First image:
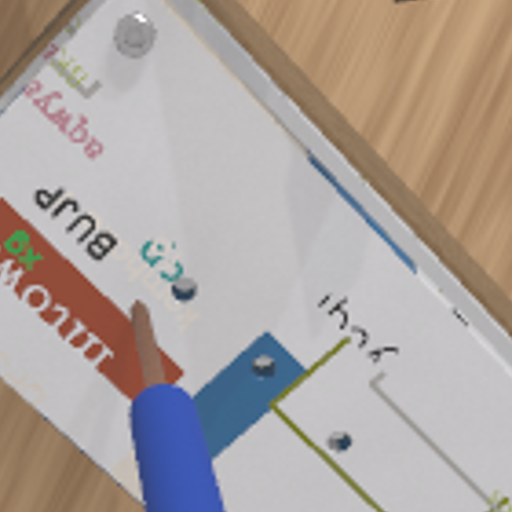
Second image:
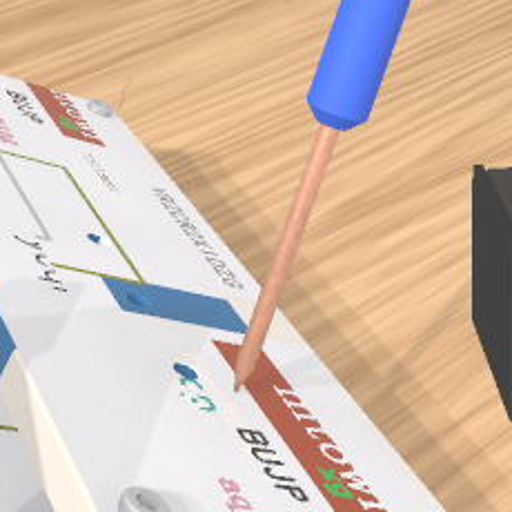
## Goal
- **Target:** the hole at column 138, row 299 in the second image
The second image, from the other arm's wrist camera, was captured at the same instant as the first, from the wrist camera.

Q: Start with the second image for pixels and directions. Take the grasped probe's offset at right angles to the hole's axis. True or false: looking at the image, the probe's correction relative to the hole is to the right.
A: False

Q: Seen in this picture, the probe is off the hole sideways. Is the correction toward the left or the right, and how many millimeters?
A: Toward the left, 16.8 mm

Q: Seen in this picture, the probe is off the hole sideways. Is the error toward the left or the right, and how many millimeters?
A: Toward the right, 16.8 mm

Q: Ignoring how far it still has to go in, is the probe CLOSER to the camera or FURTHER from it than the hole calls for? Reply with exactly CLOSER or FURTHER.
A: CLOSER

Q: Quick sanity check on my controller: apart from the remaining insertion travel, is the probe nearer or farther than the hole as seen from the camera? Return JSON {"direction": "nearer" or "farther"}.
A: {"direction": "nearer"}

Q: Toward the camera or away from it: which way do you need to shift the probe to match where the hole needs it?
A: Away

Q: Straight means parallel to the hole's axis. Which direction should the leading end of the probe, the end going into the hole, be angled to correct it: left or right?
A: left
